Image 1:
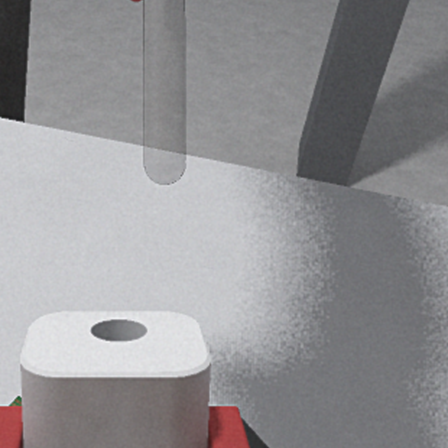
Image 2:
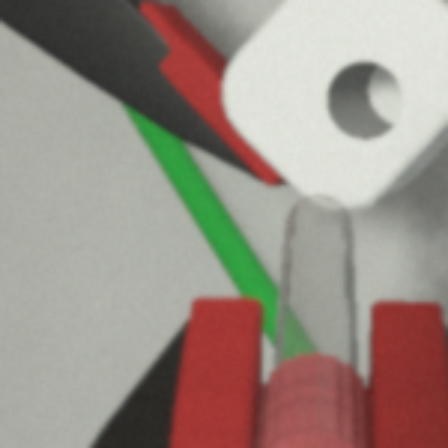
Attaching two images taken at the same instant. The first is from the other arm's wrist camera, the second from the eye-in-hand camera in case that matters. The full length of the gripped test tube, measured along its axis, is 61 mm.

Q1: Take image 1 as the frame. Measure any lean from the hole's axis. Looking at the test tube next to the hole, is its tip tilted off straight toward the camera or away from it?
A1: Its tip is tilted off toward the camera.

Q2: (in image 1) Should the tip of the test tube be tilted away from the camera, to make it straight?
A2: Yes

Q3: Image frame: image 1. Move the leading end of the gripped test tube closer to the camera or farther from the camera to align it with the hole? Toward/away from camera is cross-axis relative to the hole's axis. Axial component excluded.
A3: Closer
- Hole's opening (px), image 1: [118, 330]
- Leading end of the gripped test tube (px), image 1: [164, 184]
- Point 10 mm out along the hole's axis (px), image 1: [118, 281]
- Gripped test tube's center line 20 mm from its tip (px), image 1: [164, 83]
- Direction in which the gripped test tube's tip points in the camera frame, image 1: [0.00, 1.00, -0.05]
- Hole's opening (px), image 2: [364, 100]
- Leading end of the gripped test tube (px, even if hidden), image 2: [319, 217]
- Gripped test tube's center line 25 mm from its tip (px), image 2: [317, 302]
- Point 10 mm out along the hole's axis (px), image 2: [347, 104]
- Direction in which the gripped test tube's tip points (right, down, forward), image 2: [0.00, -0.18, 0.98]
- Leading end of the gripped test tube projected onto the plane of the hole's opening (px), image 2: [368, 191]
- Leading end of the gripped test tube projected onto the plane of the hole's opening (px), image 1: [162, 312]
